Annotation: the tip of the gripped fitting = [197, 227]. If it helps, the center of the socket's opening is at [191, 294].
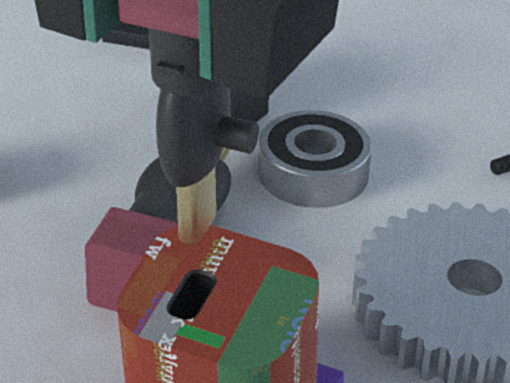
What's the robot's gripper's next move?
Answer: Tilt the gripped fitting's rear end 5° to the near side, pivoting on its tip. Shift the gripped fitting 1.8 mm left and 3.8 mm to the near side. Then push it straight in.
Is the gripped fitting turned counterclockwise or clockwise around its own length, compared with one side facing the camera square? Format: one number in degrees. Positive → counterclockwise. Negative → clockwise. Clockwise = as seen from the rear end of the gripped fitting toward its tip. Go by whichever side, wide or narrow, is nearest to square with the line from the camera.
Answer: -25
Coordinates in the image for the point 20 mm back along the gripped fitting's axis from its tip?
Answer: [194, 139]
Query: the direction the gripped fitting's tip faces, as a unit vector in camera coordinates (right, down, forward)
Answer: [0.05, 0.80, 0.59]
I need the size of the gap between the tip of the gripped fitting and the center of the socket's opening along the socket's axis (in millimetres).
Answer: 13.7
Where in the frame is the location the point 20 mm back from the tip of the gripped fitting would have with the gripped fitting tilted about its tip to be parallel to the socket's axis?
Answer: [193, 146]
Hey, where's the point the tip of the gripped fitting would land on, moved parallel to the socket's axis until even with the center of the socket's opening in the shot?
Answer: [200, 278]
